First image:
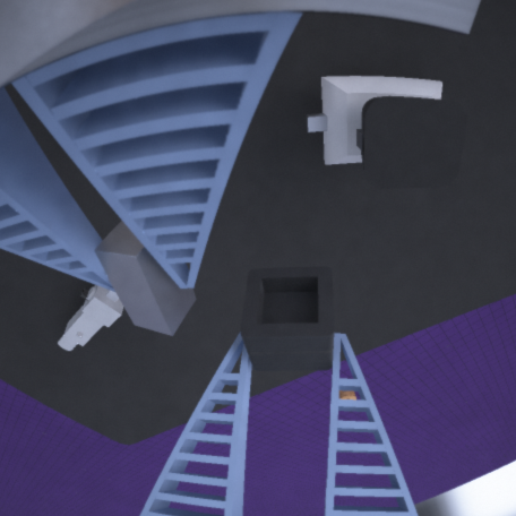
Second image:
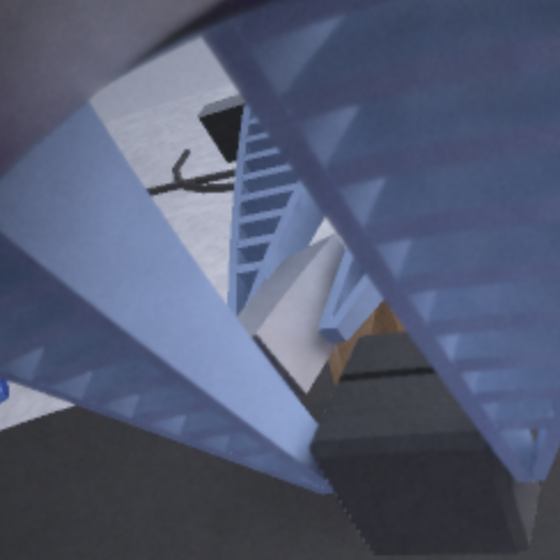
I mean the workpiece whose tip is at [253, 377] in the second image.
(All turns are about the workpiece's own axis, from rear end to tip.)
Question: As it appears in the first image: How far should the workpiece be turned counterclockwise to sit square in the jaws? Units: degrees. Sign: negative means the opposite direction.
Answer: 17.7

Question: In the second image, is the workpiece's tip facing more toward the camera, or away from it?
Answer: toward

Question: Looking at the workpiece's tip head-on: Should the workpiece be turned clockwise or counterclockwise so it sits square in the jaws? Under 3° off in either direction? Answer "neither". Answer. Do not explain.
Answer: clockwise
